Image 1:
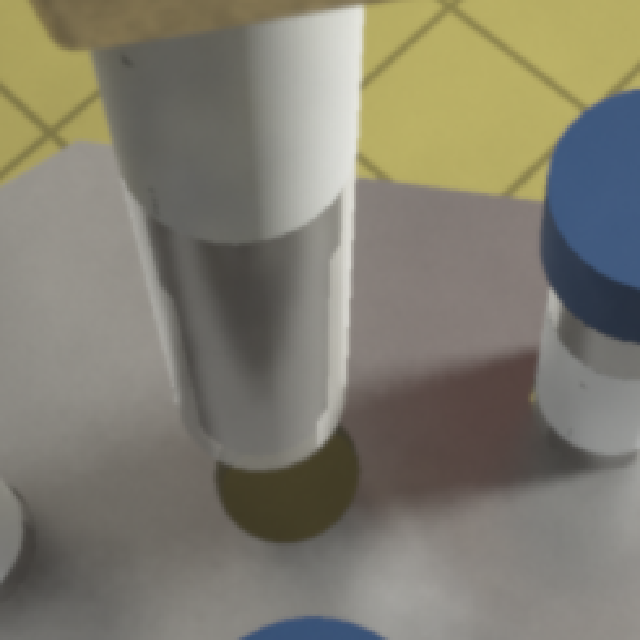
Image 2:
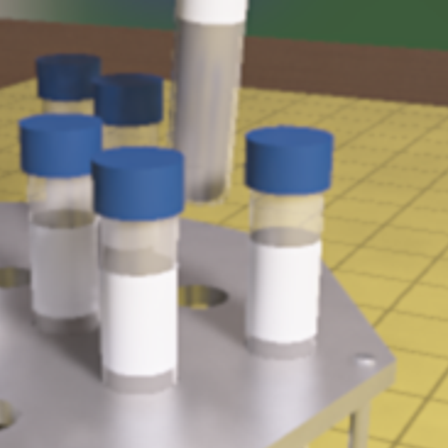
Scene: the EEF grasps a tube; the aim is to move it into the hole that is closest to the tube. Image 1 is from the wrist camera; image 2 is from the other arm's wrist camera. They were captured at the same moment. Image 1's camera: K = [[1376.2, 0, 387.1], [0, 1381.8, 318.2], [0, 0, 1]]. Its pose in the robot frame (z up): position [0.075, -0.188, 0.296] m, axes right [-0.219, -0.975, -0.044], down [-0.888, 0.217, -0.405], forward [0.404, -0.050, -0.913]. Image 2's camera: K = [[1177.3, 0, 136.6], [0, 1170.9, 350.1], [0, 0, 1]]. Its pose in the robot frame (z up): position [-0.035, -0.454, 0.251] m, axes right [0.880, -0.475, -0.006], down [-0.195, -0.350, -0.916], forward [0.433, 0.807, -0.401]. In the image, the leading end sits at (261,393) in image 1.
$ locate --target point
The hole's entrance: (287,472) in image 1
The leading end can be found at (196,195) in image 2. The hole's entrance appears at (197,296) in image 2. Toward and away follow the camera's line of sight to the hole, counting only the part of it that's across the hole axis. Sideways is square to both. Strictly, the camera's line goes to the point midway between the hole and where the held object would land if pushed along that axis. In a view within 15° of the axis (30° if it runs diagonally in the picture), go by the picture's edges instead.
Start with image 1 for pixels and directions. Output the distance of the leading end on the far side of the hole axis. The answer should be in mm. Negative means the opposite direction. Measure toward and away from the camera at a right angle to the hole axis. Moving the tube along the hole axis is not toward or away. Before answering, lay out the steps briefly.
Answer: Image 1: leading end at (261,393), hole at (287,472)
Image 2: leading end at (196,195), hole at (197,296)
Let g be the gap along the axis, d the offset away from image 1's camera, and s the offset to the right in image 1
s ≈ 0.3 mm
In image 1 it looks 8.8 mm out along the axis: 0.32 g + 0.95 d = 8.8
In image 2 it looks 28.1 mm out along the axis: 0.93 g + 0.23 d - 0.28 s = 28.1
Solving: g = 30.6 mm, d = -1.0 mm
Final answer: -1.0

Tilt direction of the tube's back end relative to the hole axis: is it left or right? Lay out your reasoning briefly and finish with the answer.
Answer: Leading end at (261,393)
50 mm back along its center line: (236,136)
If it were straight, that would be at (175,153)
The difference has a component of 63.1 px right
At about 13.49 px/mm, that's 63.1 / 13.49 = 4.7 mm
Its back end leans asin(4.7 / 50) = 5° that way, so its leading end points left
Final answer: Right

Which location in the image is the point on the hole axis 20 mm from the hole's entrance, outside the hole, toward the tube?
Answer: (268,419)

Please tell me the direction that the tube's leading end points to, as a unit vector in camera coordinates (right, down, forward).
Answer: [-0.05, 0.43, 0.90]

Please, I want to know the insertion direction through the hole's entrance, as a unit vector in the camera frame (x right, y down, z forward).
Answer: [0.04, 0.40, 0.91]

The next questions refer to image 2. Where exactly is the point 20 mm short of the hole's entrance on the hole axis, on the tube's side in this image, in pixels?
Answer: (198,230)

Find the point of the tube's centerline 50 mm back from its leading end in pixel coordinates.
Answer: (210,15)

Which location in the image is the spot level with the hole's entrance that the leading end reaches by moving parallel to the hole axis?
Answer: (194,297)

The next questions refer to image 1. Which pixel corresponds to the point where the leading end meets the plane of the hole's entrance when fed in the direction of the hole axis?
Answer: (291,478)
